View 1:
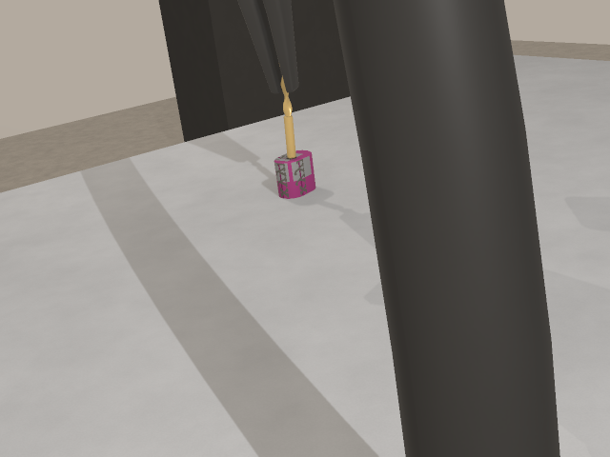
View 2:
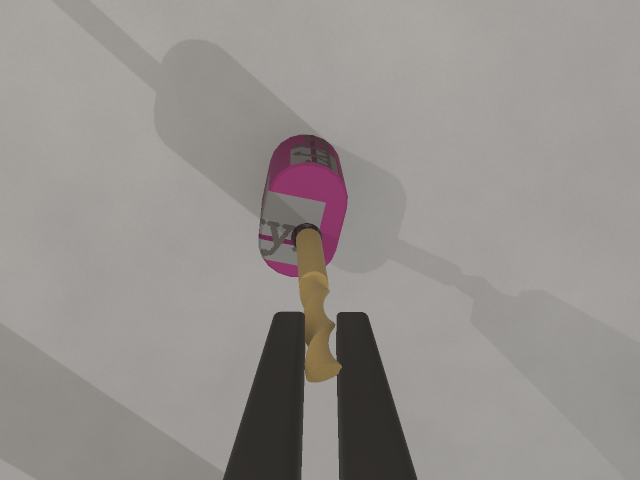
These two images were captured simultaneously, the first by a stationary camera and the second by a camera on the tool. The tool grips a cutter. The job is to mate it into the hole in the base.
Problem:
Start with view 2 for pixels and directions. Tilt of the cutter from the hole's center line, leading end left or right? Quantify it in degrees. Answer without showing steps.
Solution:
left, 1°
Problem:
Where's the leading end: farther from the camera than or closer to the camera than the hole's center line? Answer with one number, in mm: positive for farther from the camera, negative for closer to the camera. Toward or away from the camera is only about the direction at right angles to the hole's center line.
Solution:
+0.6
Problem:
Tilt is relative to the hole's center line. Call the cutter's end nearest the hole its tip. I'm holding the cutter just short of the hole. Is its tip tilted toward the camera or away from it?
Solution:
Away from the camera.
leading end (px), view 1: (291, 157)
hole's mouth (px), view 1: (291, 157)
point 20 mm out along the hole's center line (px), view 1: (288, 134)
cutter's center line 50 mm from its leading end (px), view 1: (286, 97)
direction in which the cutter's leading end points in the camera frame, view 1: [0.08, 0.94, 0.32]
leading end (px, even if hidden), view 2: (308, 239)
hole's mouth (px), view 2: (306, 237)
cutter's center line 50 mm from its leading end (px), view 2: (316, 311)
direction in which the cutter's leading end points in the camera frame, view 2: [-0.05, -0.33, 0.94]
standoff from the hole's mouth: 0.3 mm
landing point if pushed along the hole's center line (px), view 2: (308, 239)
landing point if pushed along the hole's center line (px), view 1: (291, 158)
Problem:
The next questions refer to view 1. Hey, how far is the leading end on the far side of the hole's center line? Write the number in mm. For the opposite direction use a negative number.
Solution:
-0.7
